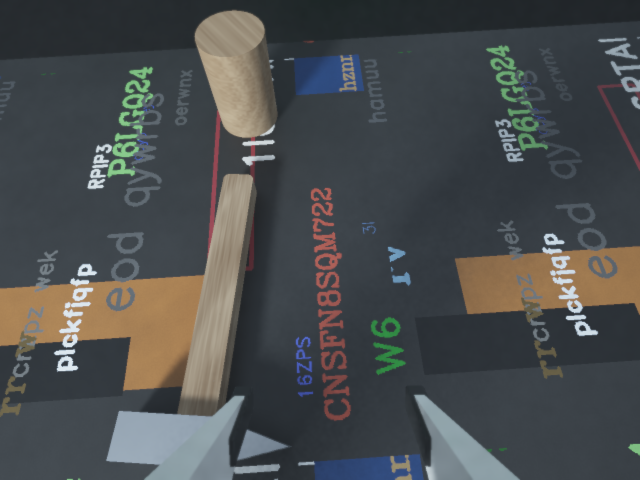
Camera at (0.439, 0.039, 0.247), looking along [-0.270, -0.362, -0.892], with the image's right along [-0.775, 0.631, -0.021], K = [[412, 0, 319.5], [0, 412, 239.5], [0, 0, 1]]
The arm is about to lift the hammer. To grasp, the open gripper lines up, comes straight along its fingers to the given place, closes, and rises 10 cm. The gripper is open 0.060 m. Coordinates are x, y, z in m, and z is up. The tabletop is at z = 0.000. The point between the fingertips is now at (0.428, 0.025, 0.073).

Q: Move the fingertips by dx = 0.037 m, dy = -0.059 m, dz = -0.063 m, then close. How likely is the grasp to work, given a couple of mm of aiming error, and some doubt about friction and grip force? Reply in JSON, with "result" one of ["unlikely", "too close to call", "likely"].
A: {"result": "likely"}
